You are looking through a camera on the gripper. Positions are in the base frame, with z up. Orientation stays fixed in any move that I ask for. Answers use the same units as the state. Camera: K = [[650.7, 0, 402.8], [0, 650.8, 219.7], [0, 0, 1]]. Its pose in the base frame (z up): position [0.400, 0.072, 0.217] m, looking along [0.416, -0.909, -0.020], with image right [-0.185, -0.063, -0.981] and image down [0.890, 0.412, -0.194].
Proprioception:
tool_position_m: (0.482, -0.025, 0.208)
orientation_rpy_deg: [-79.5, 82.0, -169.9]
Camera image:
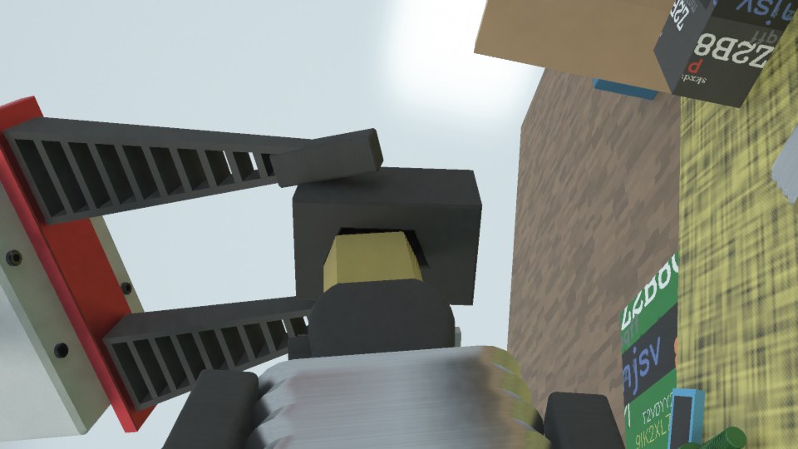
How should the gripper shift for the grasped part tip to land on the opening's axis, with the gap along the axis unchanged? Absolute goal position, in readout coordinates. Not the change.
(0.483, -0.025, 0.206)
